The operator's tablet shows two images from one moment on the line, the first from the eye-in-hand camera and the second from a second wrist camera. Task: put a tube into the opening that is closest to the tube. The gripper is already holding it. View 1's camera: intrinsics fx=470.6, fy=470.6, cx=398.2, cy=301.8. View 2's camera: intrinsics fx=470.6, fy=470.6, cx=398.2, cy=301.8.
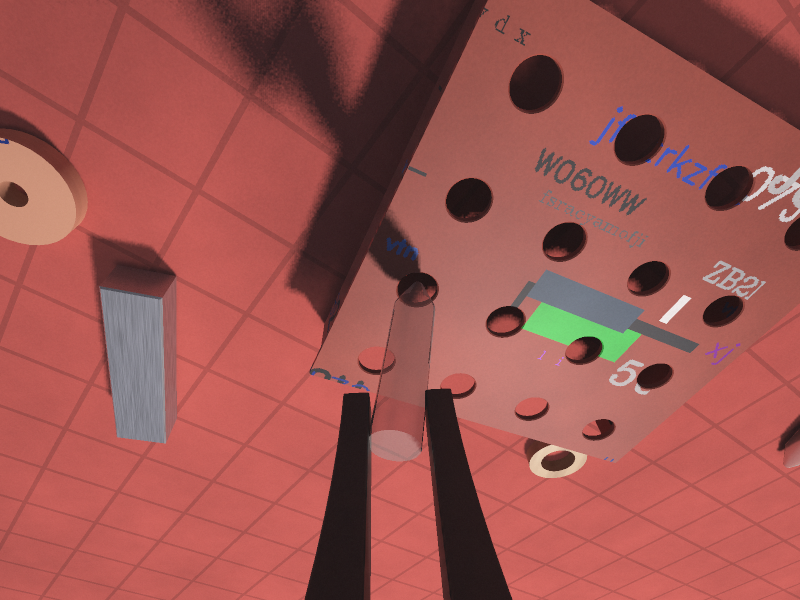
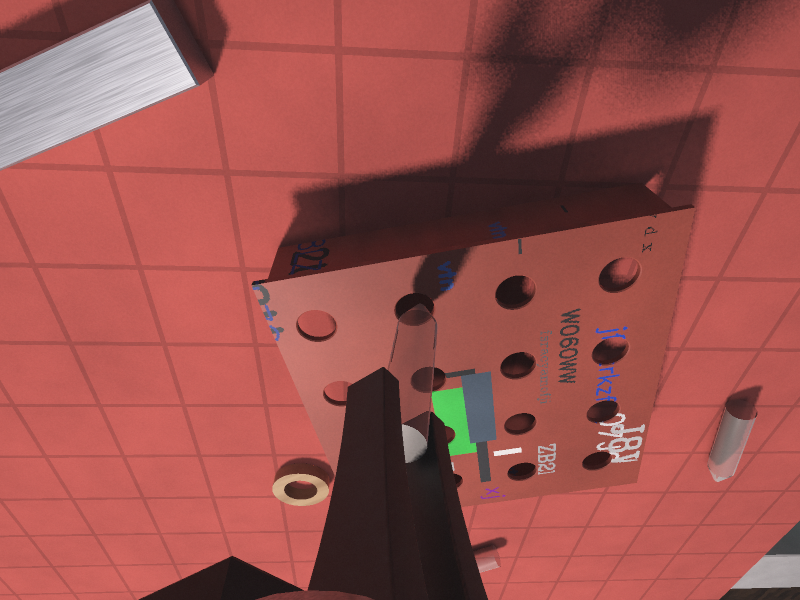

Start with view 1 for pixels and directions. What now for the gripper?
Swing the tube's rear end 10° to the right and 4° nearer to the camera, pivoting on its leading end. Move the tube 0.0020 m further from the camera. Then guide it straight in.
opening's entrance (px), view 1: (417, 290)
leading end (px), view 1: (417, 285)
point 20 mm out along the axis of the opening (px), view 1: (422, 330)
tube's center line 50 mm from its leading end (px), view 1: (398, 418)
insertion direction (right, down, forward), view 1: [-0.04, -0.58, 0.81]
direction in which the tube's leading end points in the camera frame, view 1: [0.12, -0.65, 0.75]
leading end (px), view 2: (420, 307)
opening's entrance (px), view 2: (414, 309)
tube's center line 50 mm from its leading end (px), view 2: (403, 420)
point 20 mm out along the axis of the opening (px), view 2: (419, 350)
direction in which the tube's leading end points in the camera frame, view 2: [0.12, -0.52, 0.85]
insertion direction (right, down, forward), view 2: [-0.04, -0.59, 0.81]
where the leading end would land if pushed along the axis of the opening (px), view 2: (420, 306)
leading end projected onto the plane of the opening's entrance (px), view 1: (417, 284)

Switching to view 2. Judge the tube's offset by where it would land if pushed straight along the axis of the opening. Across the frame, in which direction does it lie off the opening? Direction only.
right

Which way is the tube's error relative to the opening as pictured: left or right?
Right

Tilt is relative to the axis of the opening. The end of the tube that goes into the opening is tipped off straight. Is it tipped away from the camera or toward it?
away
